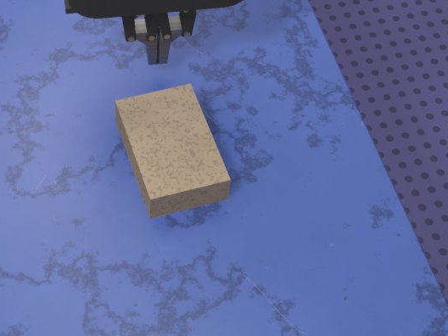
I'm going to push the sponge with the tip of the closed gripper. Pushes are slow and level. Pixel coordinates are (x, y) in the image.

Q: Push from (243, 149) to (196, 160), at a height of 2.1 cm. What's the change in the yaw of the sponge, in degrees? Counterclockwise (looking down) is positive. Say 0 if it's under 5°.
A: -20
